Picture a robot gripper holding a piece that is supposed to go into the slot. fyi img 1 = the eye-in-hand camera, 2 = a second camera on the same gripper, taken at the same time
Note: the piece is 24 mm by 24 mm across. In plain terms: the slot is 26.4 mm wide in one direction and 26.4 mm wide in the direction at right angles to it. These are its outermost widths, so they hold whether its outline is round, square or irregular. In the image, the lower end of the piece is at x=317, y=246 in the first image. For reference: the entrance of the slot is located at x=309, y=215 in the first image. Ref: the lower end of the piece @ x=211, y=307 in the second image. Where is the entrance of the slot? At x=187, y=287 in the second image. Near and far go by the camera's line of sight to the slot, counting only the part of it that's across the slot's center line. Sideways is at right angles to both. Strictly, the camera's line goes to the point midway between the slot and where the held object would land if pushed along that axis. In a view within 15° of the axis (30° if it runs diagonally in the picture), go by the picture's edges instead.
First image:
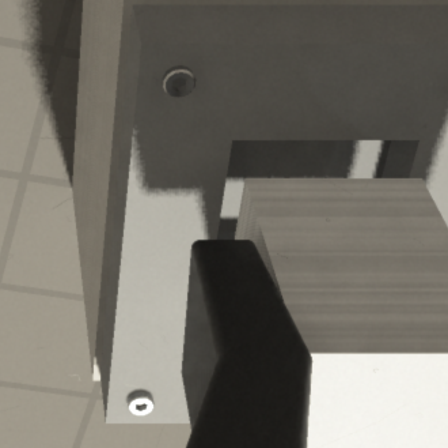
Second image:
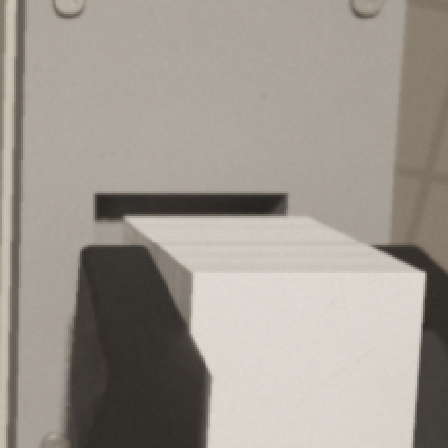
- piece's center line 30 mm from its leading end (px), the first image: x=376, y=405
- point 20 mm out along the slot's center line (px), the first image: x=344, y=306
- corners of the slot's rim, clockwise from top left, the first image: x=232, y=140, x=419, y=140, x=380, y=282, x=210, y=282
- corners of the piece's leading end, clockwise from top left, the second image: x=123, y=217, x=308, y=217, x=297, y=395, x=117, y=395
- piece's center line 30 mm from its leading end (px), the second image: x=291, y=375
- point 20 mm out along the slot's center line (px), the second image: x=231, y=325
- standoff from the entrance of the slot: 8.3 mm
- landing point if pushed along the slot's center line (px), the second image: x=194, y=292
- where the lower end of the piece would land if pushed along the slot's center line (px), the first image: x=304, y=211

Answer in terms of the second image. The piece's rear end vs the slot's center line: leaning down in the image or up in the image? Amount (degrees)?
0°

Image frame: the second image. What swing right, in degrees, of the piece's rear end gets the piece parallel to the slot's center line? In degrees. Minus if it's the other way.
0

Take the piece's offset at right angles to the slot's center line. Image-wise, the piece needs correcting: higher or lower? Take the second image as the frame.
Higher
